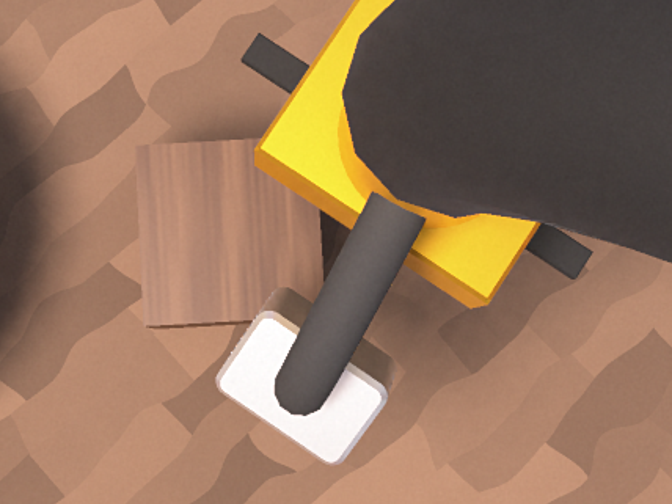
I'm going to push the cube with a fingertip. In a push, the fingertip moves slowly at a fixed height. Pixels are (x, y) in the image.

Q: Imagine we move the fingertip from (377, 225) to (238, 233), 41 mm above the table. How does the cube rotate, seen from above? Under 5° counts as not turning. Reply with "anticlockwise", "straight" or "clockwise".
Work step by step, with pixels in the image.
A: In the image, it goes mostly left.
The center of mass is at (231, 237). Projected to the push's height, it's at (230, 233).
The push's line passes through the center of mass.
Pushing left, through the center of mass, slides it with almost no turn.
Answer: straight
